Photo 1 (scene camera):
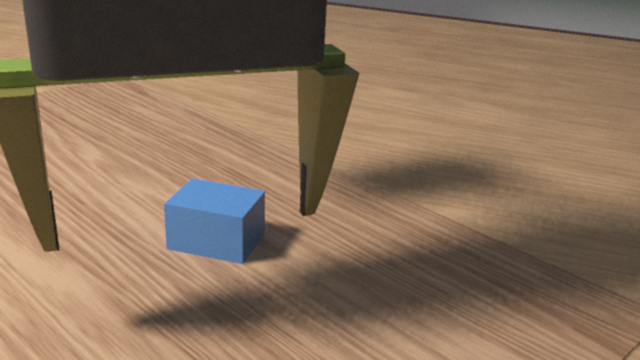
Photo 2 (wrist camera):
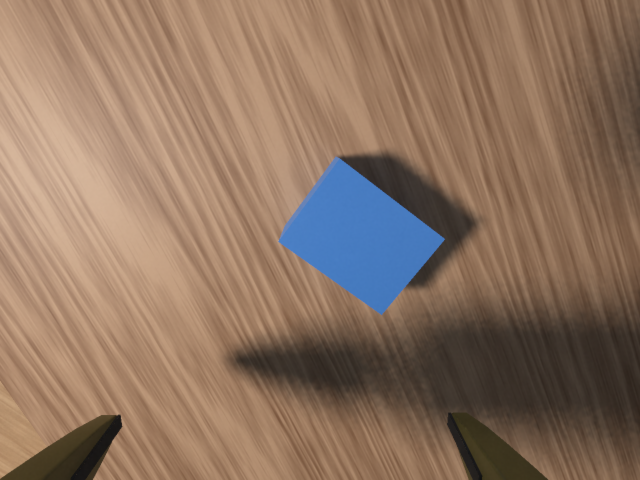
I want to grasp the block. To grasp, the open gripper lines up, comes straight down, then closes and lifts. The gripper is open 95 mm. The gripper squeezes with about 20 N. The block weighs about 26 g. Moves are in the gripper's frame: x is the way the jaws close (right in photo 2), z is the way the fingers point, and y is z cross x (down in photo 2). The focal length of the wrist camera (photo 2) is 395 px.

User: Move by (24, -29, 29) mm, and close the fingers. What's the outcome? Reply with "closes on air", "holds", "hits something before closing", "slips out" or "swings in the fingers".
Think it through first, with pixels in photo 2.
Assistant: Open fingertips: (220, 290) and (494, 289)
Their height above the table: 8 mm
Way in: clear.
The fingers overlap it by 16 mm from their tips.
They meet a corner or a slope.
That's too steep for friction to hold.
Answer: slips out

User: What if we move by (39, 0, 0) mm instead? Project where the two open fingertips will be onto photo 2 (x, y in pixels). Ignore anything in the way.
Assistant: (255, 419) and (579, 417)

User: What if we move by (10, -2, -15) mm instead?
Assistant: (132, 453) and (506, 451)

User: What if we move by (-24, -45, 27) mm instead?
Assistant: (72, 246) and (358, 245)

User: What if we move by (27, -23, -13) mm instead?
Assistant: (194, 375) and (577, 373)

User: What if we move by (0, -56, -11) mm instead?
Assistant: (70, 244) and (479, 242)

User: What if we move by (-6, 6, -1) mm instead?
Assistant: (100, 440) and (426, 438)
